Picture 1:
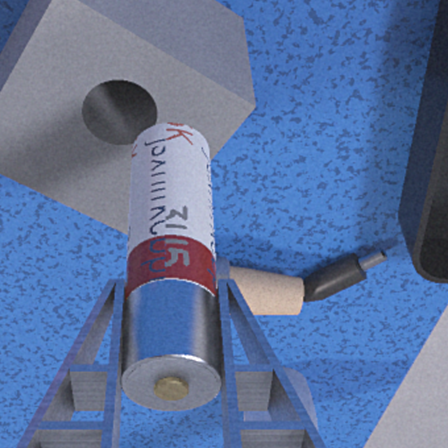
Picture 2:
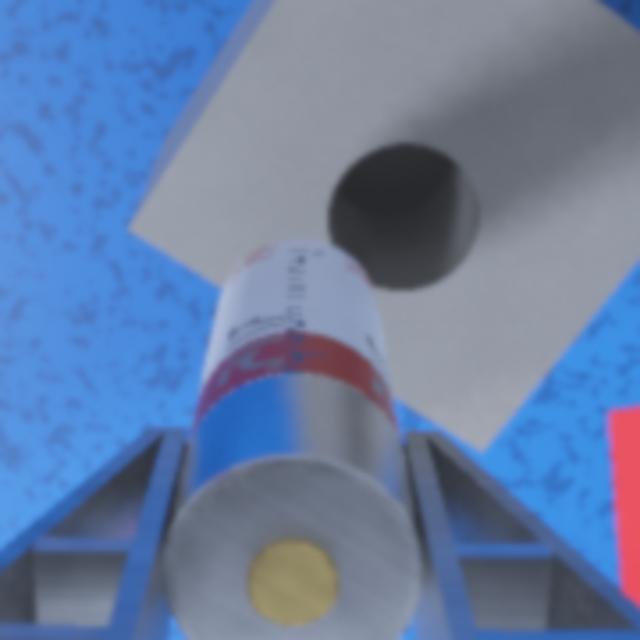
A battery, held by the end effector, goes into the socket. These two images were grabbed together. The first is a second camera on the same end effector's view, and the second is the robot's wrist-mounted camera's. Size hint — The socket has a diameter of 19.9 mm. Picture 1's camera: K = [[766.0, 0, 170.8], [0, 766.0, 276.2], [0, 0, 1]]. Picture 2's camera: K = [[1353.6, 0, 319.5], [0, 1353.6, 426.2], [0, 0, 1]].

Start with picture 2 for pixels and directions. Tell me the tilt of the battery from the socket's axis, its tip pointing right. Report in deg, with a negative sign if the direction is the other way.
0

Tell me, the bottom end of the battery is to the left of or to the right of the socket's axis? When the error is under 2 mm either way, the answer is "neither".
left

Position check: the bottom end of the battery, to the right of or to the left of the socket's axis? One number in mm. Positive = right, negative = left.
-13.9

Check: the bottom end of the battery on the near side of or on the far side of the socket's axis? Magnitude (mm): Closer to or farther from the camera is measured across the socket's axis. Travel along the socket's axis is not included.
2.8 mm to the far side

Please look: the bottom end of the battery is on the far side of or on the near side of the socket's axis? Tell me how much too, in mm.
2.8 mm to the far side

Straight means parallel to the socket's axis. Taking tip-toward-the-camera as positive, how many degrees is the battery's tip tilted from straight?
-4 degrees

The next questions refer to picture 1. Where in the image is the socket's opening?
(119, 113)

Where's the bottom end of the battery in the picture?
(170, 153)

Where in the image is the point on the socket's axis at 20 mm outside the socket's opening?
(115, 158)

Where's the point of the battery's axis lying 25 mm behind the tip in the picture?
(170, 228)

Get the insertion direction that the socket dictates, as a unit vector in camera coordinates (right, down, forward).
[0.00, -0.70, 0.72]

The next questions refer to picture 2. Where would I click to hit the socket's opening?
(403, 219)

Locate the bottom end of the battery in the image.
(298, 316)

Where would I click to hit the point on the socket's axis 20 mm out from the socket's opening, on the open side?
(414, 268)

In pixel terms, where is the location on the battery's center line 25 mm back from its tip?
(297, 388)

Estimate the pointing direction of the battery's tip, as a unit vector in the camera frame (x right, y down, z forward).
[-0.01, -0.36, 0.93]

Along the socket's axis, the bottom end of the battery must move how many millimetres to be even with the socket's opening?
24.3 mm

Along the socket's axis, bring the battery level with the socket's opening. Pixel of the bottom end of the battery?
(299, 251)

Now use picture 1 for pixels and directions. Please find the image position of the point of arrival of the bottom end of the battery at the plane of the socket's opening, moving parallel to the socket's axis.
(170, 98)

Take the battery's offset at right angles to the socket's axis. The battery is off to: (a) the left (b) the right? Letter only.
b
